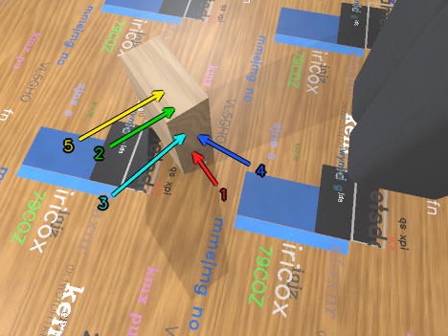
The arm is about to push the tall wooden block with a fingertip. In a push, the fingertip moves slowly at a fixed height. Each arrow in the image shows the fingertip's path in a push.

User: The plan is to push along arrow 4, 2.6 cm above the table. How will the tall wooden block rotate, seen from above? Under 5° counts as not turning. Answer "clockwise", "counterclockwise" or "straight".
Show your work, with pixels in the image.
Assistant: The push goes from (248, 164) to (199, 136).
In the image, it goes mostly left.
The center of mass is at (172, 112). Projected to the push's height, it's at (176, 123).
The push's line passes through the center of mass.
Pushing left, through the center of mass, slides it with almost no turn.
Answer: straight
